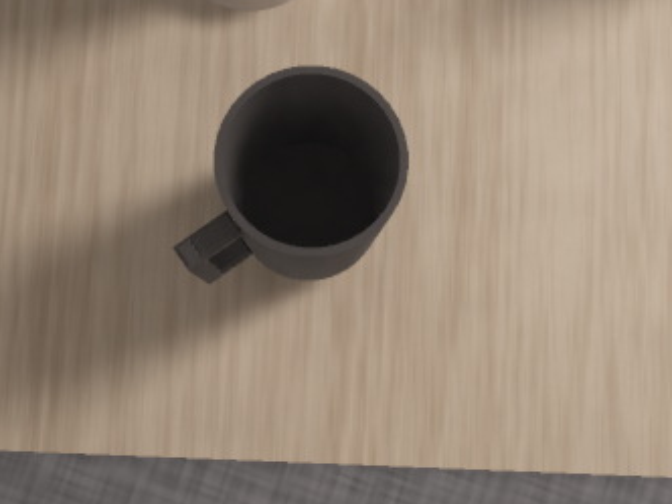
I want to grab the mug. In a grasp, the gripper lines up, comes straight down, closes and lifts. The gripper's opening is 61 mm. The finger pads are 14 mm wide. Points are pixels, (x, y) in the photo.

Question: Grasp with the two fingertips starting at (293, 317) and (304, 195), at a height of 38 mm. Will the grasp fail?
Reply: No.
